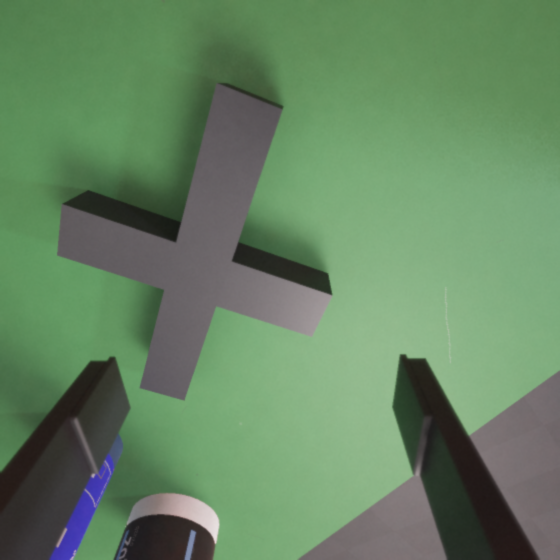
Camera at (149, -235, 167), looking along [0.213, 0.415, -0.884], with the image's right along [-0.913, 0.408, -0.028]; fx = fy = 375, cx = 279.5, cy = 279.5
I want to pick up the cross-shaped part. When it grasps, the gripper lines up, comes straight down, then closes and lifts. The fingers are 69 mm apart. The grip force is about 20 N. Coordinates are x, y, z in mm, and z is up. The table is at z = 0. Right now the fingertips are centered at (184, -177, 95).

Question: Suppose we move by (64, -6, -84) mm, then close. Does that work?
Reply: No.

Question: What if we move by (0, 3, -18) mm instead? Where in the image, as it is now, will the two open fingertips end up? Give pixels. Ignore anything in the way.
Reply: (154, 346) and (383, 344)

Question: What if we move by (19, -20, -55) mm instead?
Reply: (110, 256) and (294, 252)

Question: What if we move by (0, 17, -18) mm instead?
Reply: (177, 378) and (396, 377)

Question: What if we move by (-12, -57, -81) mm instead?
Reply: (147, 116) and (330, 109)
